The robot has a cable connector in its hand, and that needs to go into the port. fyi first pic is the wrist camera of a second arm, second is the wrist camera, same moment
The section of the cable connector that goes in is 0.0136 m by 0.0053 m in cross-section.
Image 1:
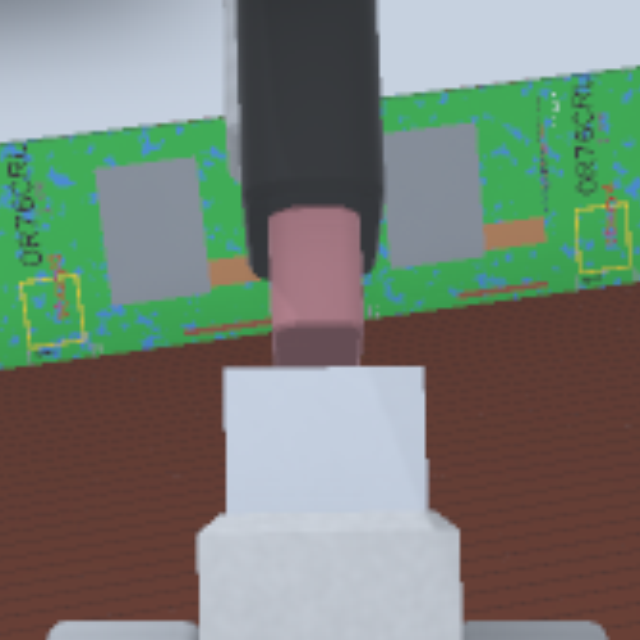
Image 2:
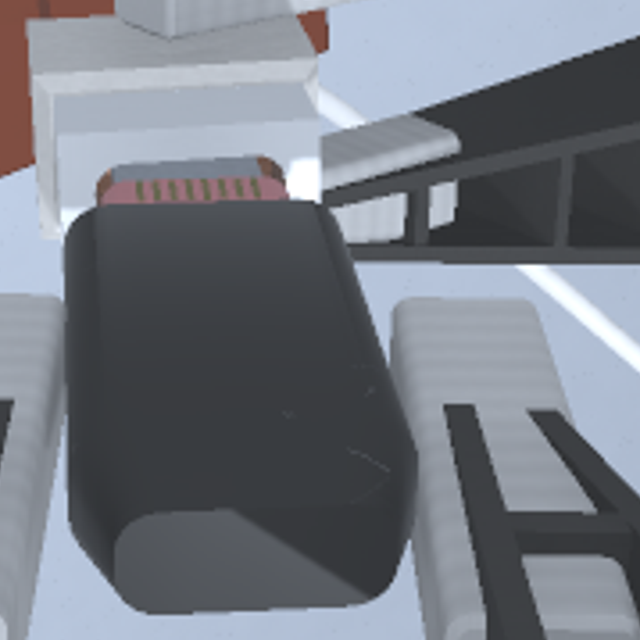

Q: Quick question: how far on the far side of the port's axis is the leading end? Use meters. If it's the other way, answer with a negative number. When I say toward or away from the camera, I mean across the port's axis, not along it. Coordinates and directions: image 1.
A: 0.0000
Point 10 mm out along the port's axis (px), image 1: (315, 234)
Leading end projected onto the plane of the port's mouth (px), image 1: (318, 400)
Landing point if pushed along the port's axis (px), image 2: (191, 195)

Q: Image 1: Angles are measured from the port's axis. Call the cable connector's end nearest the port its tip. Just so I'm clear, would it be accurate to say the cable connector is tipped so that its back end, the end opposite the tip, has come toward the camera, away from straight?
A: No

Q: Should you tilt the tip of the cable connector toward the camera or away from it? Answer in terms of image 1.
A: away
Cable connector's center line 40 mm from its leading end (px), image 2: (250, 525)
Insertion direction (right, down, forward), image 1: [0.02, 0.99, -0.14]
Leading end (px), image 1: (317, 354)

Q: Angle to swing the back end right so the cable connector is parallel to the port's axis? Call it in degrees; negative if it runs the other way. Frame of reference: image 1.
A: 1

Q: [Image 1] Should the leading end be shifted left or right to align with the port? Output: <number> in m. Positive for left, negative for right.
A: 0.0000
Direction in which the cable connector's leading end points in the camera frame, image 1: [0.04, 0.98, -0.17]

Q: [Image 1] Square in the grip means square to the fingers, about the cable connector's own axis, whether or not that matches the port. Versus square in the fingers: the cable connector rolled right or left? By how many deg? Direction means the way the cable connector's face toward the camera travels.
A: 0°
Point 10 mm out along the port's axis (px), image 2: (206, 252)
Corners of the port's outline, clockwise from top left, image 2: (94, 165), (285, 153), (285, 224), (97, 237)
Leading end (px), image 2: (195, 210)
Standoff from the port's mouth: 0.0028 m
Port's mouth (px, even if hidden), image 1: (318, 400)
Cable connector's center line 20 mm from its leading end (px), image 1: (305, 33)
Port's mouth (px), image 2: (191, 195)
